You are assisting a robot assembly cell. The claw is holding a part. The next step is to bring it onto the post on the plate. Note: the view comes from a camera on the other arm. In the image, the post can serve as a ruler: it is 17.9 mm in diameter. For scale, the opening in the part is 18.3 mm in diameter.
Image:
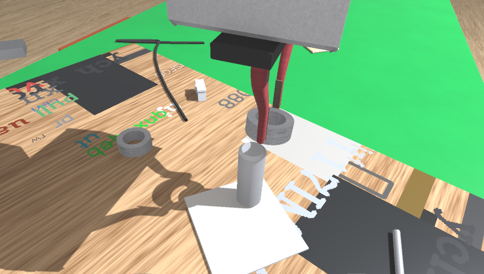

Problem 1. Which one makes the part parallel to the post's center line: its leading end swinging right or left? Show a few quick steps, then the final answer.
Leading end at (267, 132)
10 mm back along its center line: (270, 118)
If it were straight, that would be at (269, 119)
The difference has a component of 1.0 px right
At about 1.71 px/mm, that's 1.0 / 1.71 = 0.6 mm
Its back end leans asin(0.6 / 10) = 3° that way, so its leading end points left
Answer: right
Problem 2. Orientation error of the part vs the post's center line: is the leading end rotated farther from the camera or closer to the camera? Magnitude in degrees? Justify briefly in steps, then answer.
If it were straight, the part would be seen about 52° from end-on
It's seen about 60° from end-on
Its back end leans 60 - 52 = 8° farther from the camera, so its leading end points closer to the camera
Answer: 8° closer
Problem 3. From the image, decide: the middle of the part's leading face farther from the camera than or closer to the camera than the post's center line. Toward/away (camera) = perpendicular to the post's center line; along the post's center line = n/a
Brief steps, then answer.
Leading end at (267, 132), post at (252, 149)
Gap along the axis ≈ 13.0 mm
Pushed straight on, it lands at (266, 148)
Its miss has a component of 1.9 px farther from the camera
Scale that way ≈ 1.05 px/mm
Offset = 1.9 / 1.05 = 1.8 mm
Answer: farther
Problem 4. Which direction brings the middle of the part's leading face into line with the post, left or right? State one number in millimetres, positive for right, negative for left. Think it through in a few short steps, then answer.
Leading end at (267, 132), post at (252, 149)
Gap along the axis ≈ 13.0 mm
Pushed straight on, it lands at (266, 148)
Its miss has a component of 13.3 px right
Scale that way ≈ 1.59 px/mm
Offset = 13.3 / 1.59 = 8.4 mm
Answer: -8.4
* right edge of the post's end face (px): (263, 150)
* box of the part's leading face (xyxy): [245, 121, 290, 145]
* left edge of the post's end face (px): (241, 147)
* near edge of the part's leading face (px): (267, 145)
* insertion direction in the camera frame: [-0.04, 0.77, 0.64]
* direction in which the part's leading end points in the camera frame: [-0.11, 0.84, 0.53]
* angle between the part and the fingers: 9°
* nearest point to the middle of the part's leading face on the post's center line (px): (253, 133)
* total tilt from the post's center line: 9°
